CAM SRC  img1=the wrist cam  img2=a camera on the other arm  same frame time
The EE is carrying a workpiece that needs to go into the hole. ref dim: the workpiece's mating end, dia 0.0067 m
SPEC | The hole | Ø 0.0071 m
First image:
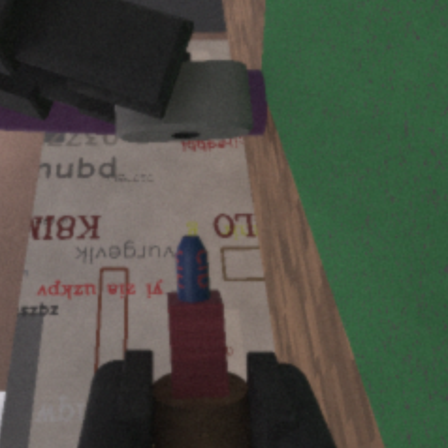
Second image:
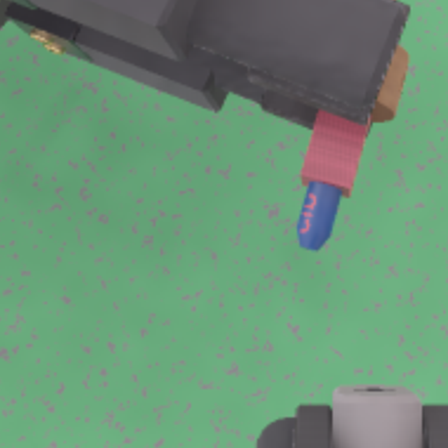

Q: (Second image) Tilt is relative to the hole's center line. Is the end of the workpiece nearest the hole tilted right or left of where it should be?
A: left
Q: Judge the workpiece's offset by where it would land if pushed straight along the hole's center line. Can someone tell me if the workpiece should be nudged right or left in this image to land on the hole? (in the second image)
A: It should be nudged right.
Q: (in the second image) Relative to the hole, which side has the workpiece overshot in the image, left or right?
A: Left
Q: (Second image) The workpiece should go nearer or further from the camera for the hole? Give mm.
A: Further, 1 mm.
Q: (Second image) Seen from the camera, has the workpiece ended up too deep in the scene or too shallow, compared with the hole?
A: Too shallow
